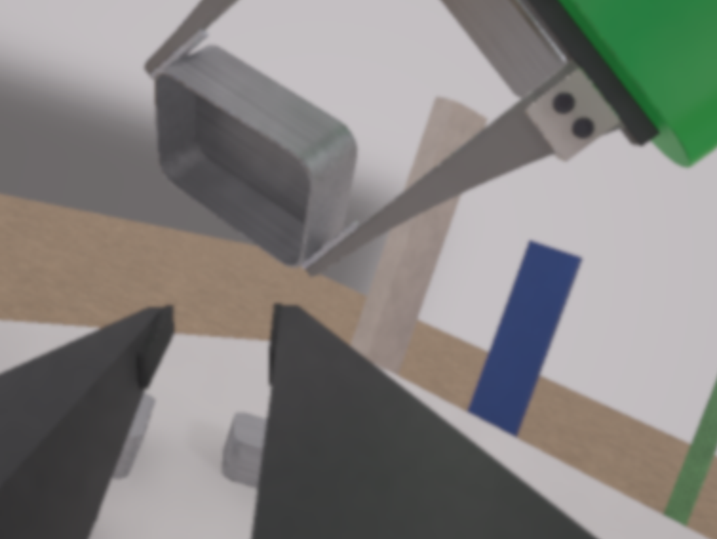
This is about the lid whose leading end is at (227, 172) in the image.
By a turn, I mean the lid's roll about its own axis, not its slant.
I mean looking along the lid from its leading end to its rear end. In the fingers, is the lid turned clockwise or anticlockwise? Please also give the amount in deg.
Anticlockwise, 28.4°
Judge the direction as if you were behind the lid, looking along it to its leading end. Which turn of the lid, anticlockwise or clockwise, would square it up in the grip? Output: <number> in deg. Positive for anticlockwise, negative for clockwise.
28.4
